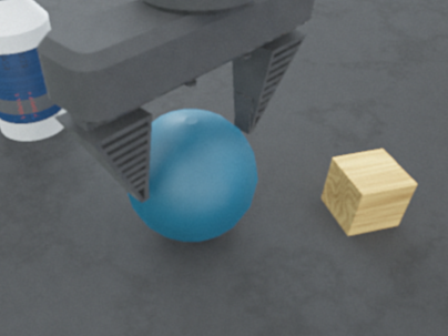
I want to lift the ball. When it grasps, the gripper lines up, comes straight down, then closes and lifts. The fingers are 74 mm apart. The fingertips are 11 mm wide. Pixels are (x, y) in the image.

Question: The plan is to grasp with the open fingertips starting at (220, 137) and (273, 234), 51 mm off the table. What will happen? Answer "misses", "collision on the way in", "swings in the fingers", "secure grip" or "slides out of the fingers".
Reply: collision on the way in
